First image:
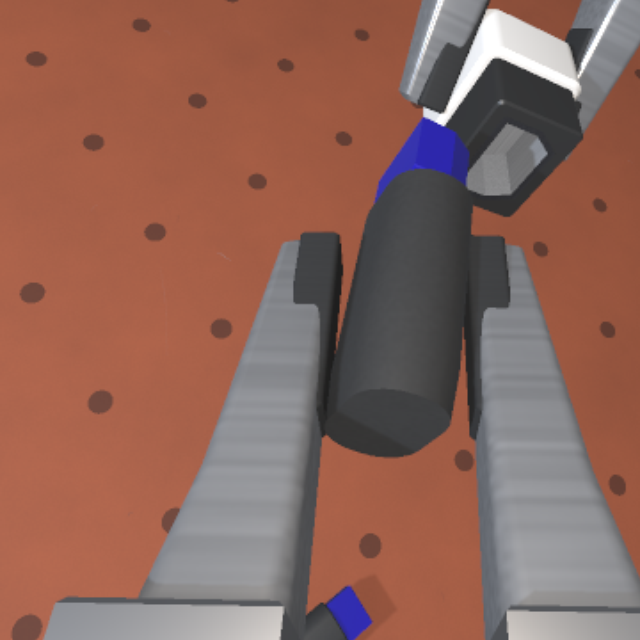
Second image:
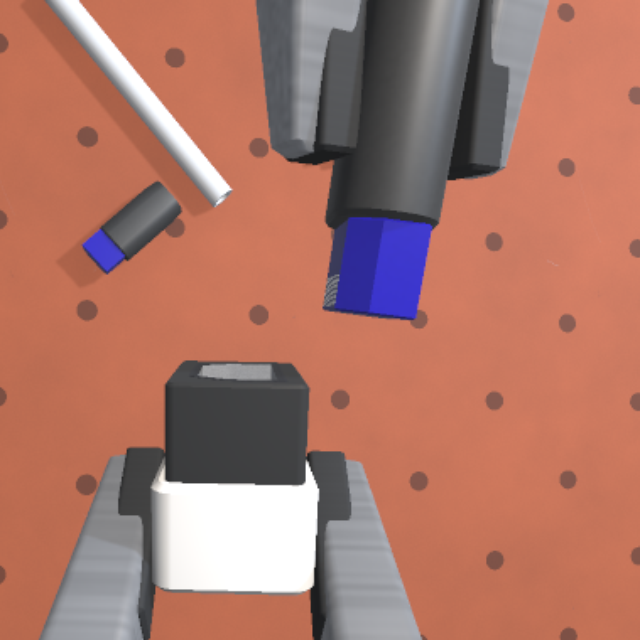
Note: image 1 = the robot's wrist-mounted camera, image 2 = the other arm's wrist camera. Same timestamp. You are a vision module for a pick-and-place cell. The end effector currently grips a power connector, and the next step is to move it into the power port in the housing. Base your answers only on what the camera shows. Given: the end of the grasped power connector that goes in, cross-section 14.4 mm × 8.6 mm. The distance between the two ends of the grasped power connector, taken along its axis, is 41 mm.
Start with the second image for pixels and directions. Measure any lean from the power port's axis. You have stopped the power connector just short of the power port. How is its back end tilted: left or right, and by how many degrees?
Right, 6°
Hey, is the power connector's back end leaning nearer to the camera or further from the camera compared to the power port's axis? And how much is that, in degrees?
Further, 2°
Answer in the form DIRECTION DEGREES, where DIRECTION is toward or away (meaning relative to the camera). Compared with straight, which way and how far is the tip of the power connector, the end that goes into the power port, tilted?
toward 2
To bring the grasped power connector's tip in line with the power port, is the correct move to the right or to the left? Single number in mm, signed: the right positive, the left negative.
-14.9
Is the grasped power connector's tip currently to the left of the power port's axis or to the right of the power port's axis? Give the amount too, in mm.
Right, 14.9 mm
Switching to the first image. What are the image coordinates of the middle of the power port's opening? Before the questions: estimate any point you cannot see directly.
(505, 165)
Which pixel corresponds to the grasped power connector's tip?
(426, 161)
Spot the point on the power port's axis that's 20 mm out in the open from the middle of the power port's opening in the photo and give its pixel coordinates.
(517, 262)
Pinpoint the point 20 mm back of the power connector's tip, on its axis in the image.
(409, 267)
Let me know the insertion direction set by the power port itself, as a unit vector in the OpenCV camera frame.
[0.01, -0.74, 0.67]
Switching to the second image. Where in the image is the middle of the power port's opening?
(237, 371)
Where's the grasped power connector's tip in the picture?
(363, 315)
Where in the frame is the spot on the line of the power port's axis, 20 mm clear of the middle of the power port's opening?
(241, 201)
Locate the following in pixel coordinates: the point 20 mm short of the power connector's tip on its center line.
(392, 138)
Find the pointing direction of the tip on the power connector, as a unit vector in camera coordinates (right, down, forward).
[-0.13, 0.98, 0.18]
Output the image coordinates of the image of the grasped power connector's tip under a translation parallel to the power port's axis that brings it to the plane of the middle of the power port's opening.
(359, 374)
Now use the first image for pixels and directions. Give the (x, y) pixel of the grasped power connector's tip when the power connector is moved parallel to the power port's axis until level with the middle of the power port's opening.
(426, 129)
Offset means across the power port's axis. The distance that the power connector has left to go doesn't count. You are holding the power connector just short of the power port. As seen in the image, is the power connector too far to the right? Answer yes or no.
No
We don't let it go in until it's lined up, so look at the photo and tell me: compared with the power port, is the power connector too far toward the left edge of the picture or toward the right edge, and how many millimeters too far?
Toward the left edge, 11.9 mm
